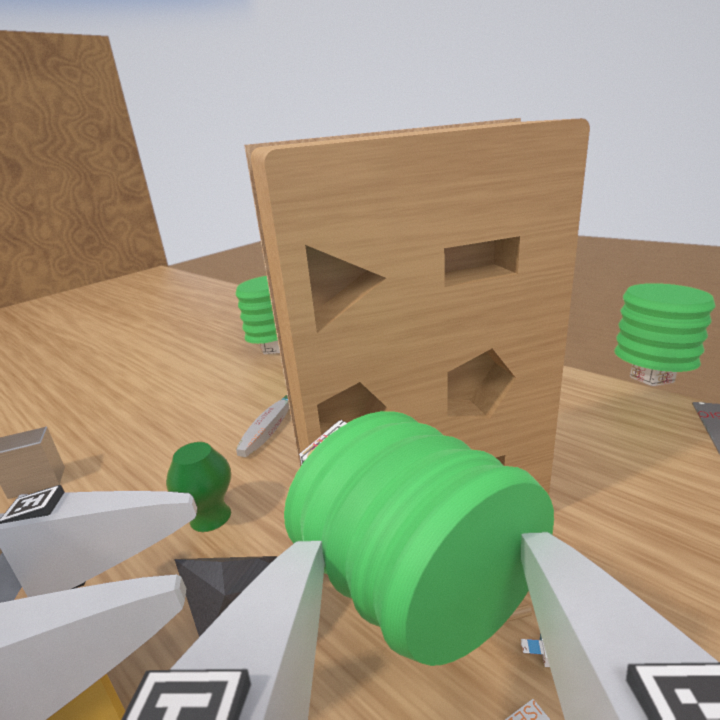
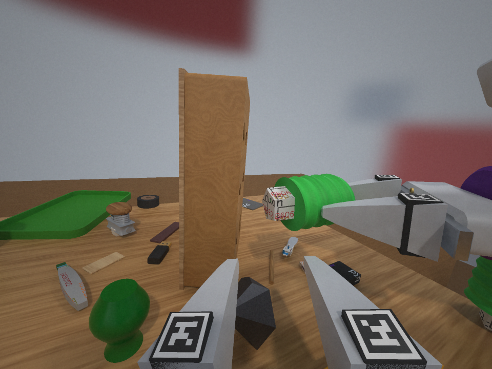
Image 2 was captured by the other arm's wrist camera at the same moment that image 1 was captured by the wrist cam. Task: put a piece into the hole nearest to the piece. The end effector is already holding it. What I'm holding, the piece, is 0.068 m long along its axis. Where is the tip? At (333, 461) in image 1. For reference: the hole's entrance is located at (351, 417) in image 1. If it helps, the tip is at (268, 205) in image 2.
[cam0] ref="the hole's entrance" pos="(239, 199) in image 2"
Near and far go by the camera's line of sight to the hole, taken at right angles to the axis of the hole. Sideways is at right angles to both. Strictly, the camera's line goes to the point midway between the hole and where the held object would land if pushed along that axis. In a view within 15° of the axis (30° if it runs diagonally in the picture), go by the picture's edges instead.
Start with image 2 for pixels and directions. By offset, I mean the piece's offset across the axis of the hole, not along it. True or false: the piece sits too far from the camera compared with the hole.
False

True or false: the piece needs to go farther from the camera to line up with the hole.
True

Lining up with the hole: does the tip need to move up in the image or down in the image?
up

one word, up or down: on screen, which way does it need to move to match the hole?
up

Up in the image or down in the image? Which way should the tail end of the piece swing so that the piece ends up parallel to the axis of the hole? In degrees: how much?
down, 11 degrees

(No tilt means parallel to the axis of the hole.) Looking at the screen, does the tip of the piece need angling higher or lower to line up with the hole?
Higher

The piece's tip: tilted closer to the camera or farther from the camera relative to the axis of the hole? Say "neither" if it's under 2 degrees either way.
closer

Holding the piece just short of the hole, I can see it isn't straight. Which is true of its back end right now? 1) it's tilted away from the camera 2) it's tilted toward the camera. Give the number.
1

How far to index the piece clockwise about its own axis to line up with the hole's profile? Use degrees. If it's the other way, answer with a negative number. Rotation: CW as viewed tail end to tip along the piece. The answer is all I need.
0

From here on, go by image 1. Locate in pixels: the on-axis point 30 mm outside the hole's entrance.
(374, 460)

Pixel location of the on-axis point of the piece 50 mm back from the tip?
(435, 534)

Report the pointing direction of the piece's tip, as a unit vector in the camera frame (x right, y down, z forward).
[-0.59, -0.22, 0.78]

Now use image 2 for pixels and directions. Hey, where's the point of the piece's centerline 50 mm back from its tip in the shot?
(317, 199)

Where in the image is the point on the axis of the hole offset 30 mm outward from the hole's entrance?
(271, 202)

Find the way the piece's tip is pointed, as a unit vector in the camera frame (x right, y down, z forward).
[-0.95, 0.09, -0.29]

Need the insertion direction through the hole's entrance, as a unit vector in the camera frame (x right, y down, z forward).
[-1.00, -0.08, 0.02]

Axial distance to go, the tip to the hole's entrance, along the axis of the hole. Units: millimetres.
26.5 mm

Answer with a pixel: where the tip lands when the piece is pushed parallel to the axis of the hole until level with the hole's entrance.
(238, 203)

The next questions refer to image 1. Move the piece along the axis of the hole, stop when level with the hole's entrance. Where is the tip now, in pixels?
(317, 422)

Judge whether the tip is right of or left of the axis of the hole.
left
